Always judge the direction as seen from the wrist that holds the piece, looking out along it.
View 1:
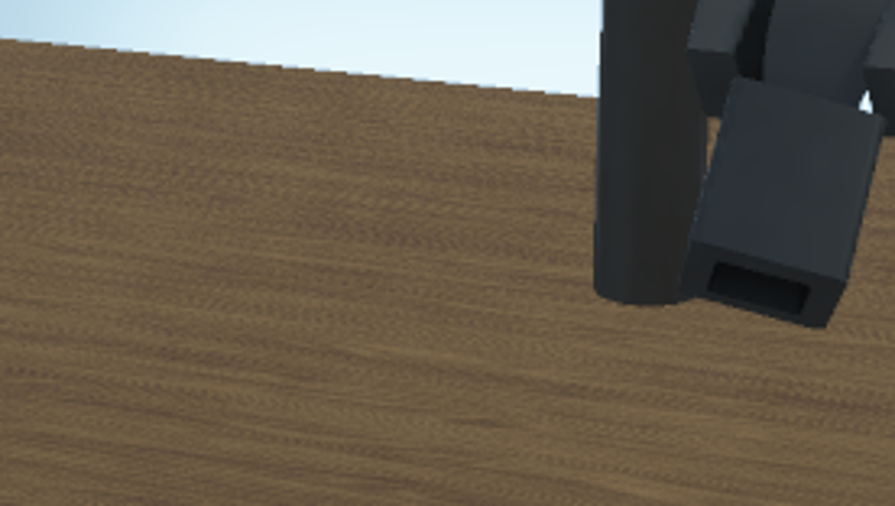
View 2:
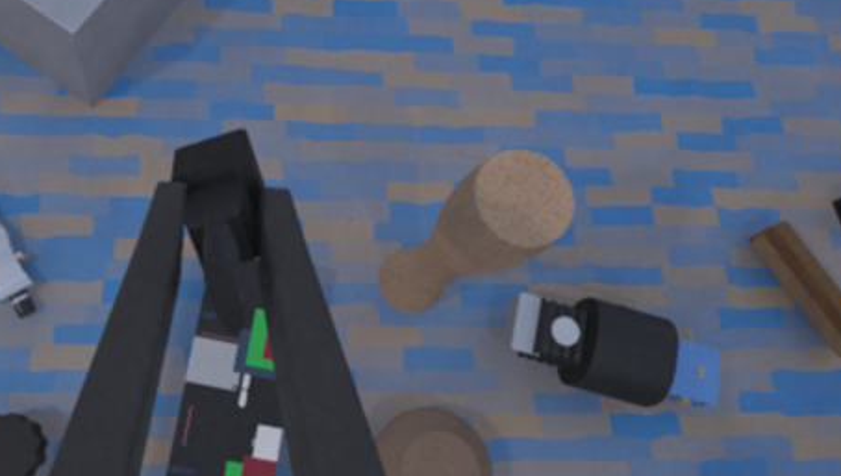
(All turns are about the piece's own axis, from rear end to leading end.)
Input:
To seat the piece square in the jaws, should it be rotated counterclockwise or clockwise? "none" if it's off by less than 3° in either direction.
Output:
Clockwise

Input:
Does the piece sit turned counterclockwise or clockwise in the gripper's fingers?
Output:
Counterclockwise
